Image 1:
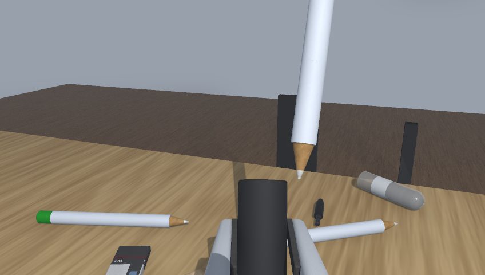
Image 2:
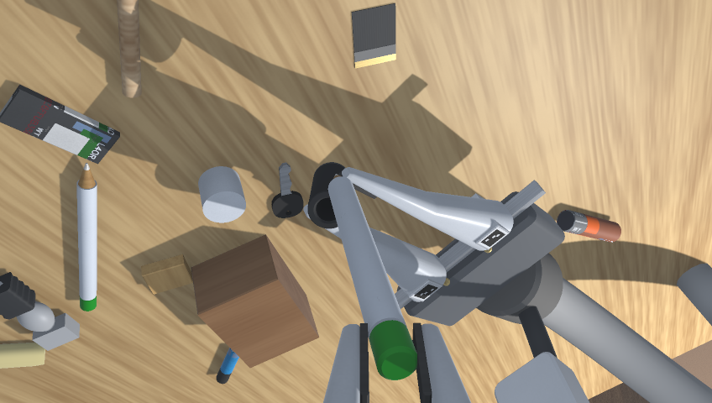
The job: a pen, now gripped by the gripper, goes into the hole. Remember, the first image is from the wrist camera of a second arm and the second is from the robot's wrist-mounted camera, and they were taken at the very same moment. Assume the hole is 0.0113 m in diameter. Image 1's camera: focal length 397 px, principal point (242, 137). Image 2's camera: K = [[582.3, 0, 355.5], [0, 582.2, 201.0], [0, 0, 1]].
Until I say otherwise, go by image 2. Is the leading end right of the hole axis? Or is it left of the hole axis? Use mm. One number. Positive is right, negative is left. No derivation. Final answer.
+1.8
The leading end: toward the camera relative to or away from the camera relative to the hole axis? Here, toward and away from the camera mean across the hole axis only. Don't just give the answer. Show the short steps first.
Image 2: leading end at (336, 175), hole at (328, 210)
Image 1: leading end at (298, 178), hole at (263, 180)
Let g be the gap along the axis, d the offset away from image 2's camera, and s the offset to the right in image 2
s ≈ 1.8 mm
In image 2 it looks -15.3 mm out along the axis: 0.43 g + 0.9 d - 0.01 s = -15.3
In image 1 it looks 1.0 mm out along the axis: 1.0 g + 0.03 d + 0.04 s = 1.0
Solving: g = 1.5 mm, d = -17.7 mm
Answer: toward
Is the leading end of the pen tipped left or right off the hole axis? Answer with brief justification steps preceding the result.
Leading end at (336, 175)
50 mm back along its center line: (353, 228)
If it were straight, that would be at (331, 229)
The difference has a component of 22.5 px right
At about 2.89 px/mm, that's 22.5 / 2.89 = 7.8 mm
Its rear end leans asin(7.8 / 50) = 9° that way, so its leading end points left
Answer: left
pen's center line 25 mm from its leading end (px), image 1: (306, 117)
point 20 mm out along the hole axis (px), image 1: (263, 128)
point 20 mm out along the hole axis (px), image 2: (326, 231)
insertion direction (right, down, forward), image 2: [0.01, -0.42, 0.91]
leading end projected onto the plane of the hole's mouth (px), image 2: (336, 173)
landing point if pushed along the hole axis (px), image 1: (298, 182)
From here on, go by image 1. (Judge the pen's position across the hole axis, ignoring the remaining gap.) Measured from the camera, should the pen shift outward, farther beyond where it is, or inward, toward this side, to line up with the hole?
Inward
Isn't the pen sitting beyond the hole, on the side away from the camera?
Yes
